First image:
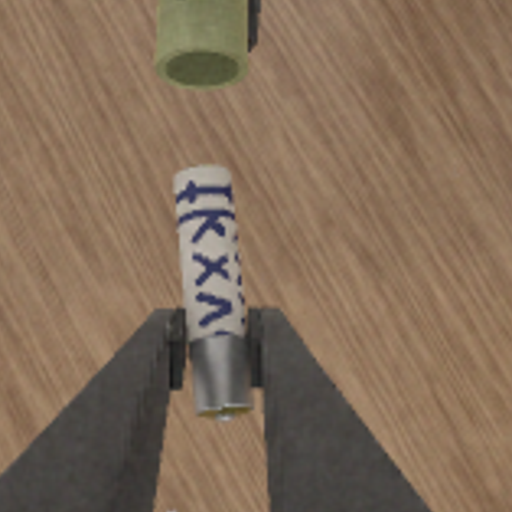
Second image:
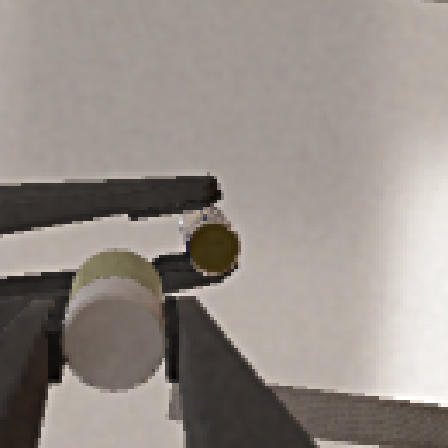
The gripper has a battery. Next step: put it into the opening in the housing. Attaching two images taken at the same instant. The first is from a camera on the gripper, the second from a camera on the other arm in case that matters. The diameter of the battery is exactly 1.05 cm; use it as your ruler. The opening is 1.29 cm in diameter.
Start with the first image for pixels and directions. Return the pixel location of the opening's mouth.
(202, 69)

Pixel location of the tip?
(202, 175)

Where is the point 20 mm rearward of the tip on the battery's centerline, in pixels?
(212, 279)

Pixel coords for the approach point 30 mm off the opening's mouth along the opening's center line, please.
(200, 236)

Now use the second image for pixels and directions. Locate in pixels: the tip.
(214, 248)

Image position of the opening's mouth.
(117, 292)

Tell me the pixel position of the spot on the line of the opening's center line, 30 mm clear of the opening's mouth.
(119, 254)

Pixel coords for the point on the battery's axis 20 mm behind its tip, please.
(207, 235)

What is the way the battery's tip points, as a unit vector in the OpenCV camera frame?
[-0.01, 0.12, -0.99]

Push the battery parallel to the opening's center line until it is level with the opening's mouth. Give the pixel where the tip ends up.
(219, 262)

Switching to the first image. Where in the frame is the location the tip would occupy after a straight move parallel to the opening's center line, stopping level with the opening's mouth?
(202, 116)

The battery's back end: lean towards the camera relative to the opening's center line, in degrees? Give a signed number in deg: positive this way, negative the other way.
1

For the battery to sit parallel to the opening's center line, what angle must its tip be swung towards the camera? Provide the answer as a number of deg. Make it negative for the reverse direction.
1

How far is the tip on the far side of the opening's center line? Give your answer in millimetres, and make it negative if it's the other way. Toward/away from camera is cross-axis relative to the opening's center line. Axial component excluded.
19
